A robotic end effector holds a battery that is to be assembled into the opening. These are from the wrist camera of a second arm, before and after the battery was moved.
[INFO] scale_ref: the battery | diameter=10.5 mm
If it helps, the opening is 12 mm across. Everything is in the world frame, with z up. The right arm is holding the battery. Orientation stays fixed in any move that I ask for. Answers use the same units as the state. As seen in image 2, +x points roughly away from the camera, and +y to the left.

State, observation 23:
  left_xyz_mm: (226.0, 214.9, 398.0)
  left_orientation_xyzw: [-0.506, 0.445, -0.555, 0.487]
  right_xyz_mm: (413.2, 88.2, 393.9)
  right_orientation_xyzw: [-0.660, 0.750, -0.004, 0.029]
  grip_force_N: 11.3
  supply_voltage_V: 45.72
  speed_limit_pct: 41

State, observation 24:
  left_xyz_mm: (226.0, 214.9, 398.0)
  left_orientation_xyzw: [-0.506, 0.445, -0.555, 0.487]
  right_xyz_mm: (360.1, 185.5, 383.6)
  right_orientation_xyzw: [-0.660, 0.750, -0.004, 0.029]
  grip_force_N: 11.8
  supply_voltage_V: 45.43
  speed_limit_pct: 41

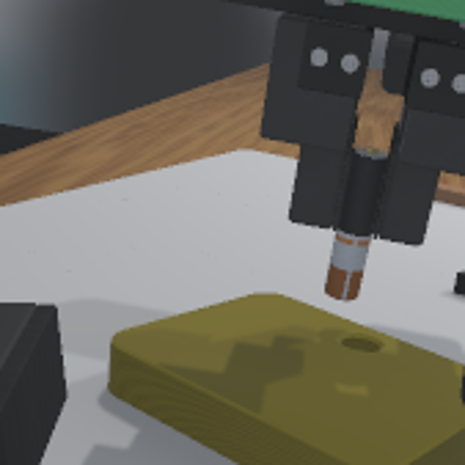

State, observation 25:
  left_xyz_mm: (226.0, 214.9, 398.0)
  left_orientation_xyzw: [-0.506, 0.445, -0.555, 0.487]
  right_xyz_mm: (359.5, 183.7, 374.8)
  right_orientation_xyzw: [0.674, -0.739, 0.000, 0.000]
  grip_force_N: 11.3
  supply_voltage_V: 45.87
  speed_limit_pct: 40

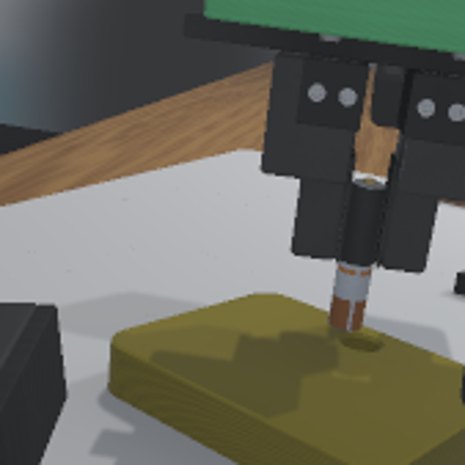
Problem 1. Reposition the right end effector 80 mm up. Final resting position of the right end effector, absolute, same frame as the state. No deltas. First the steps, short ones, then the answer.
Now at (359.5, 183.7, 374.8)
Move by (0.0, 0.0, 80.0)
x: 359.5 + 0.0 = 359.5
y: 183.7 + 0.0 = 183.7
z: 374.8 + 80.0 = 454.8
=> (359.5, 183.7, 454.8)
